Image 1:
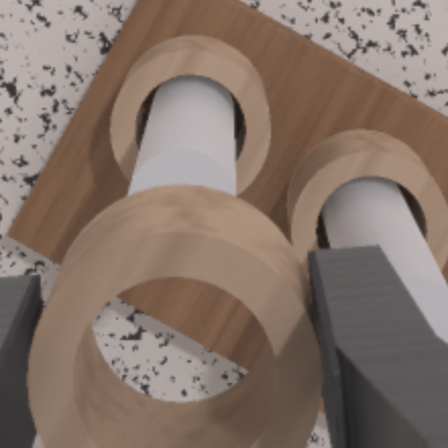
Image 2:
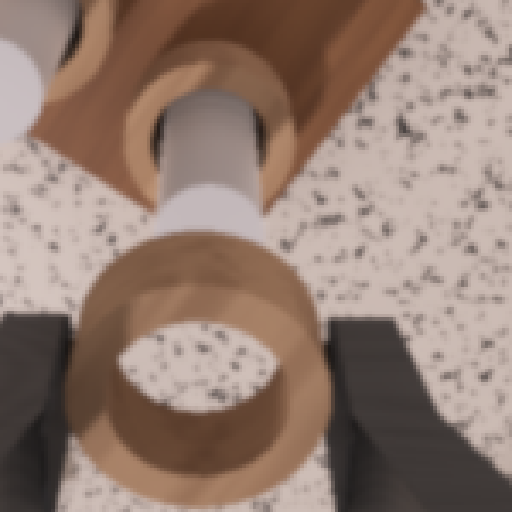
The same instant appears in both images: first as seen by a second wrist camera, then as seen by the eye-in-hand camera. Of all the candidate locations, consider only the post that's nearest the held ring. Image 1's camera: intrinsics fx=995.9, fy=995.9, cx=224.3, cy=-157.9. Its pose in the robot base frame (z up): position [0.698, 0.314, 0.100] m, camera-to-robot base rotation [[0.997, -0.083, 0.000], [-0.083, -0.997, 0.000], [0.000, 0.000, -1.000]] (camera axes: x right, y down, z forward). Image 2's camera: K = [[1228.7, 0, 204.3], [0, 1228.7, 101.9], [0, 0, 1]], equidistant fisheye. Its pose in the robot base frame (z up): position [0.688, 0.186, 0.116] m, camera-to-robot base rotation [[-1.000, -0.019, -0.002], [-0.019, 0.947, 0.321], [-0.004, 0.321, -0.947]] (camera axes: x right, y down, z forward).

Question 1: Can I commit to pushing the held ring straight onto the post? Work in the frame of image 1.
Yes. It's lined up and straight, so slide it straight on.
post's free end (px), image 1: (181, 204)
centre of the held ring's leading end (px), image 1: (181, 312)
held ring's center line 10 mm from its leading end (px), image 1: (177, 357)
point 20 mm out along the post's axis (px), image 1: (174, 261)
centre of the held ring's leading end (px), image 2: (199, 340)
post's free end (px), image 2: (209, 236)
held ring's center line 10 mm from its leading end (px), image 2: (198, 383)
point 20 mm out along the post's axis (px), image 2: (209, 300)
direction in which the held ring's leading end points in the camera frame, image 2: [0.00, -0.32, 0.95]
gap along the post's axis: 32.0 mm
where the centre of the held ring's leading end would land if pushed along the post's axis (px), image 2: (200, 230)
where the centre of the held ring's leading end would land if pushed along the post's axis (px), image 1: (190, 209)
